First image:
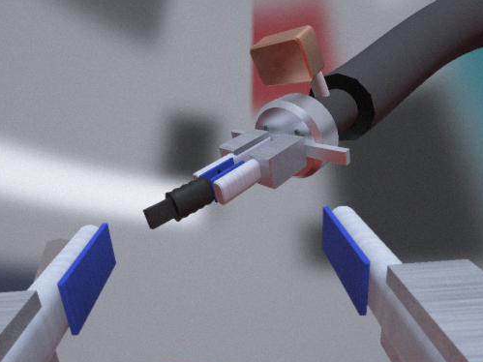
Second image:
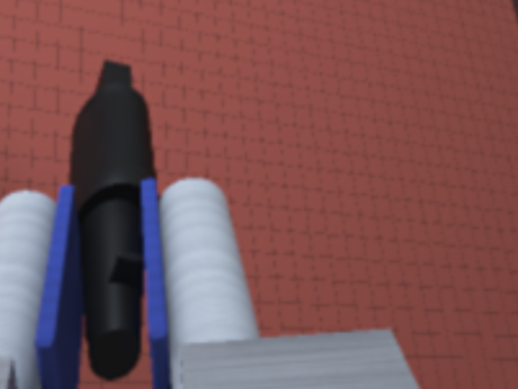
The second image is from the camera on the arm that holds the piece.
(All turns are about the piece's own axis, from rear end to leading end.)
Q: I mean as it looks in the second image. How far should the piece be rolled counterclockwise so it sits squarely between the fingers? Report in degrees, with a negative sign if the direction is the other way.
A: 21.2
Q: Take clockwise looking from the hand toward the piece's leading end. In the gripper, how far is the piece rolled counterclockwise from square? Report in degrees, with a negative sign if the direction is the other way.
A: -21.2
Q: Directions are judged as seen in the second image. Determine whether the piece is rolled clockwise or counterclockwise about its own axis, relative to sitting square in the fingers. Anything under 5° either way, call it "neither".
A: clockwise
